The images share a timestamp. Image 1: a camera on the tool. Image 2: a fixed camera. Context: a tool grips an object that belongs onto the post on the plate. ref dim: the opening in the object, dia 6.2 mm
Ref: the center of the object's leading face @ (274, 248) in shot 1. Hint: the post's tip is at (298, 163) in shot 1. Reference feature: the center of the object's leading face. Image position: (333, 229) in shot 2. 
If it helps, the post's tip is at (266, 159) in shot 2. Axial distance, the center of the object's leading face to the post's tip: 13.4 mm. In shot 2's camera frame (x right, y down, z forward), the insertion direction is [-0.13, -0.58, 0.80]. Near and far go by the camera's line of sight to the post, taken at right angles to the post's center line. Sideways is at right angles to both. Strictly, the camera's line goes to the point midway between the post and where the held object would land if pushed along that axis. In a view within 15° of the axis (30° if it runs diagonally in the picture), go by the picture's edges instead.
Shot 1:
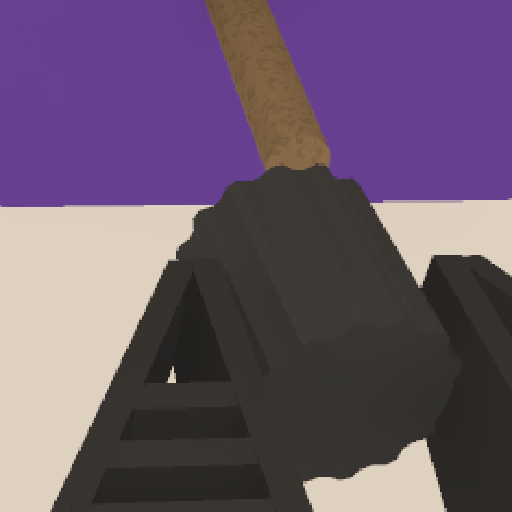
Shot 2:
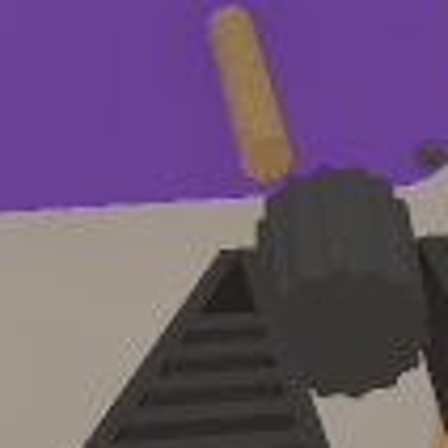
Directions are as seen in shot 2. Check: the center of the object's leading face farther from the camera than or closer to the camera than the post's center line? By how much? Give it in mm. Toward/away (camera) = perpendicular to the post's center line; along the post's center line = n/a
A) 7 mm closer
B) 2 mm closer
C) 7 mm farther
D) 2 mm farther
D

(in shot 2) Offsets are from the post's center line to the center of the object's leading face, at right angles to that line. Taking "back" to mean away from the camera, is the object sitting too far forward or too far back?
too far back

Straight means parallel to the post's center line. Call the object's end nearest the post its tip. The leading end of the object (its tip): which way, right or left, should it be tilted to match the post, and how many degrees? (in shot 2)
Left, 5°

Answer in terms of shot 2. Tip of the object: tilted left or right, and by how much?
Right by 5°
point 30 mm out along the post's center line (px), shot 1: (387, 393)
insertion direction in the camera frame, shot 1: [-0.09, -0.73, 0.68]
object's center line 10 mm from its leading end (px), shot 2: (340, 283)
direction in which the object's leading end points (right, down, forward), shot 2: [-0.04, -0.59, 0.81]
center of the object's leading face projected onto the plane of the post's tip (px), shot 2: (312, 163)
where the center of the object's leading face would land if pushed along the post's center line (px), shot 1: (242, 155)
